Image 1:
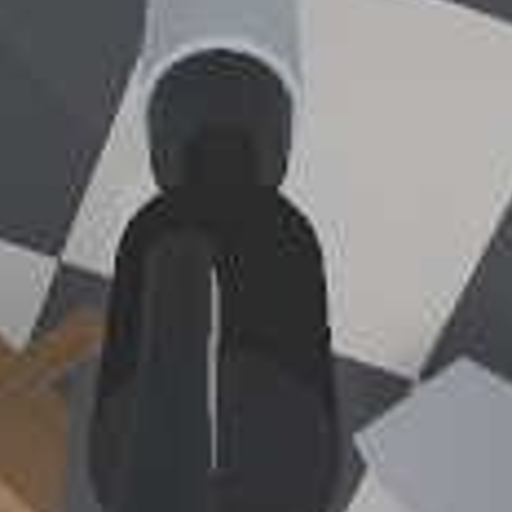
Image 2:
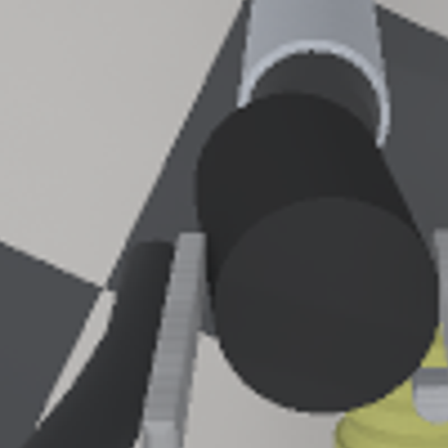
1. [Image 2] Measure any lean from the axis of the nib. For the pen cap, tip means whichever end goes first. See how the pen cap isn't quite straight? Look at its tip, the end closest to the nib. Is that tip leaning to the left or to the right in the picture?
Left

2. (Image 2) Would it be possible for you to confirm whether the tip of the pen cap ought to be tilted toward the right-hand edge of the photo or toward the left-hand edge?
It ought to be tilted toward the right-hand edge.

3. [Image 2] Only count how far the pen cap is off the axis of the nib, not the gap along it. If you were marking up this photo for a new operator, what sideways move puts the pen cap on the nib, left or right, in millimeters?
Right, 2.0 mm

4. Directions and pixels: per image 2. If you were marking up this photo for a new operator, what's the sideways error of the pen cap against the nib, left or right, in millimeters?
Left, 2.0 mm

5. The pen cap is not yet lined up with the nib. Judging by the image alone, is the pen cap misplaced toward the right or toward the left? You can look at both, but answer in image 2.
Toward the left
